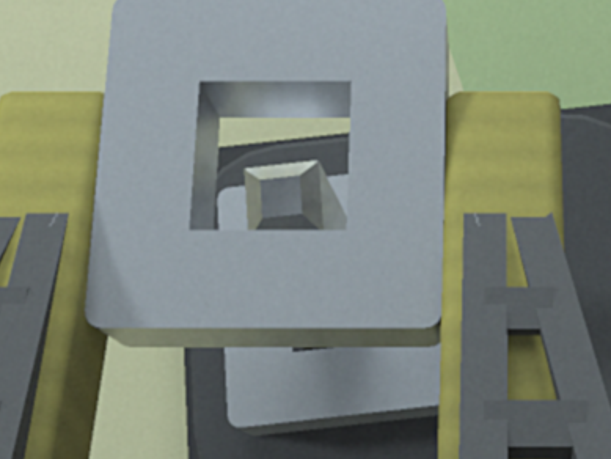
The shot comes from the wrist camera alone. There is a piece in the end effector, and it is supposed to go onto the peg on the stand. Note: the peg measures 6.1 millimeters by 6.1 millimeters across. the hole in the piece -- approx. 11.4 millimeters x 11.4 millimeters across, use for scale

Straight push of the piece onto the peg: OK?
Not yet. Twist the piece 6° anticlockwise, as seen from its rear end. Then guide it straight on.

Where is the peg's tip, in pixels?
(280, 196)

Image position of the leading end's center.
(287, 186)

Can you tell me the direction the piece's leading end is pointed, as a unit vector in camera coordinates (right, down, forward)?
[0.00, 0.34, 0.94]

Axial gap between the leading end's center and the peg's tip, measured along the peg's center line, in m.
0.0015 m

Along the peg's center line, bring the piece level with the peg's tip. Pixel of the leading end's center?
(290, 190)

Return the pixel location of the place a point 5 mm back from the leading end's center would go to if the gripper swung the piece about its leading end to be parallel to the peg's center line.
(277, 170)
